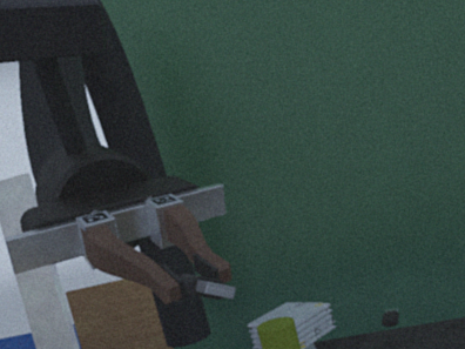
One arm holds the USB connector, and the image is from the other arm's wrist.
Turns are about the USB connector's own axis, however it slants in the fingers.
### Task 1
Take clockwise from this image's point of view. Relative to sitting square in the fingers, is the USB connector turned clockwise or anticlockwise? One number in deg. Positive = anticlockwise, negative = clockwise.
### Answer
-29
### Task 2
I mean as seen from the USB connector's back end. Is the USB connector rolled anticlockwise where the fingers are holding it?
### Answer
yes
